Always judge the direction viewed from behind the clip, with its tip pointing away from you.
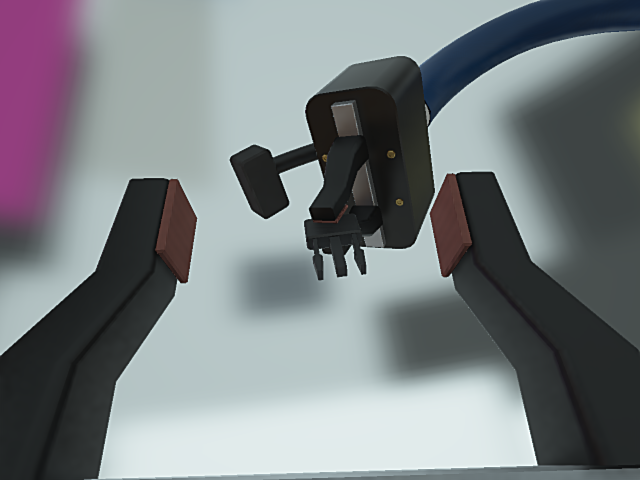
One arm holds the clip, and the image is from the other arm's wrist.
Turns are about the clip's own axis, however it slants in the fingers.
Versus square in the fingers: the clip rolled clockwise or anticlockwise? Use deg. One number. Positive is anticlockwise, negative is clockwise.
10.1
